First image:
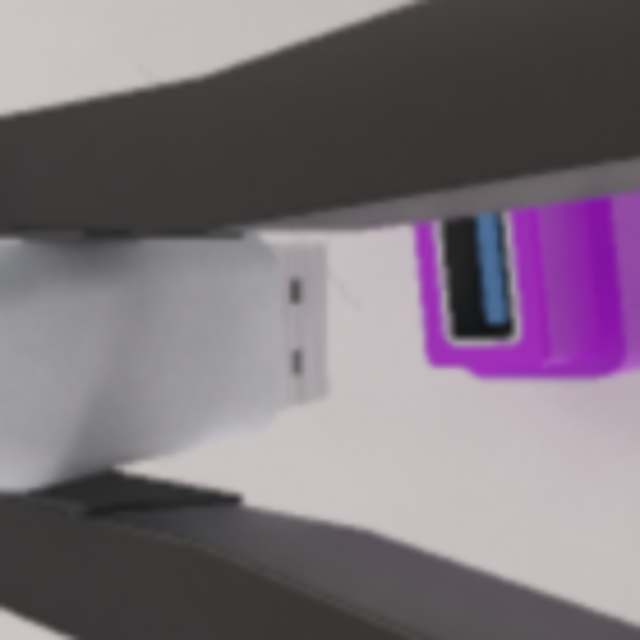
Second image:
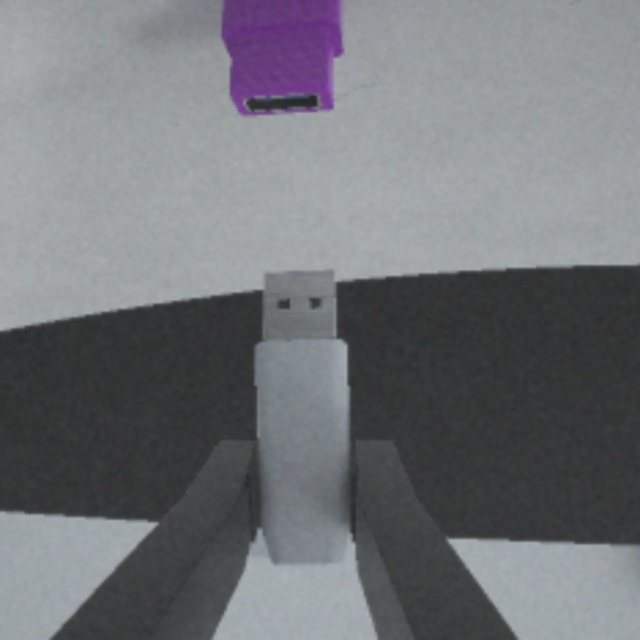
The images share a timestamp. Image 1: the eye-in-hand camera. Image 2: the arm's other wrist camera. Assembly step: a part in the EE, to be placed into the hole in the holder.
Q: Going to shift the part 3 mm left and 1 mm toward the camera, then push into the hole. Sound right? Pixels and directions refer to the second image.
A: No. Roll the part 5 deg counterclockwise, as seen from its back end. Then make that move, and push it straight in.
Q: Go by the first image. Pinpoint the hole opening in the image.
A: (476, 267)
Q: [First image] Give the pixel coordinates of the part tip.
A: (298, 319)
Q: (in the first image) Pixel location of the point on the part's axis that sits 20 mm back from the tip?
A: (174, 339)
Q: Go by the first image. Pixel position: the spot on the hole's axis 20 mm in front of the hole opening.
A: (383, 275)
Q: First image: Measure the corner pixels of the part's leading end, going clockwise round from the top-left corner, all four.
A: (267, 241), (327, 242), (329, 399), (269, 395)
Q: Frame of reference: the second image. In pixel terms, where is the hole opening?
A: (282, 102)
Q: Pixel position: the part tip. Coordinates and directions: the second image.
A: (299, 273)
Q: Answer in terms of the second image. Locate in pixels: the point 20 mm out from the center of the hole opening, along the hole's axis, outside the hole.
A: (281, 204)
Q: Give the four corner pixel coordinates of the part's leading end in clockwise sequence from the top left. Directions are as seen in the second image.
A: (263, 272), (334, 269), (335, 275), (265, 278)
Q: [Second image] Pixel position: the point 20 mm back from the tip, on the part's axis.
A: (302, 389)
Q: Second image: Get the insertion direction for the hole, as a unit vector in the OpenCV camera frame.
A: [-0.01, -1.00, -0.09]
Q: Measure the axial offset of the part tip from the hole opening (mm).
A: 32
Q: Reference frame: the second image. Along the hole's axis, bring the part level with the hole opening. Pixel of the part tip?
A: (300, 105)
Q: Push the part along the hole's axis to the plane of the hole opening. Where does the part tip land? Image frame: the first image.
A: (457, 302)
